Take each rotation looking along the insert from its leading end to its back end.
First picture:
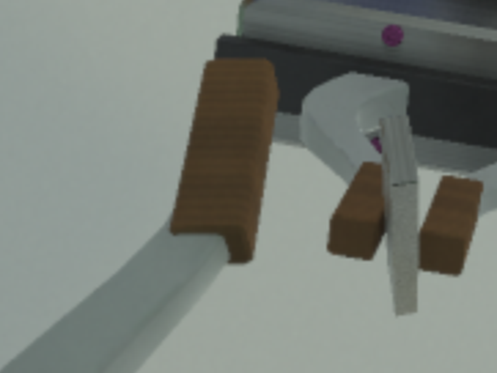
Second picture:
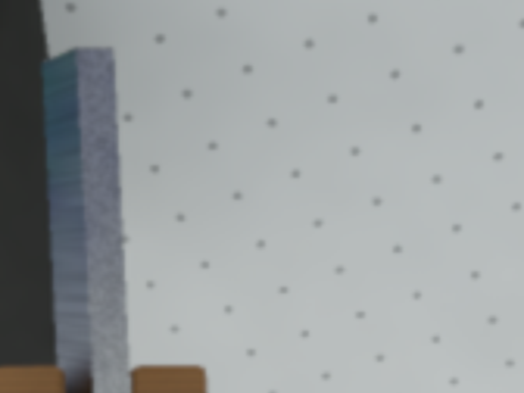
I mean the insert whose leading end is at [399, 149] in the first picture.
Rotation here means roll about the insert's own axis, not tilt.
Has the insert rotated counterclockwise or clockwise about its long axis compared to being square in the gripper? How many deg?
Counterclockwise, 21°

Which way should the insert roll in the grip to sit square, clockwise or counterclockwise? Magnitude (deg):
Clockwise, 21°
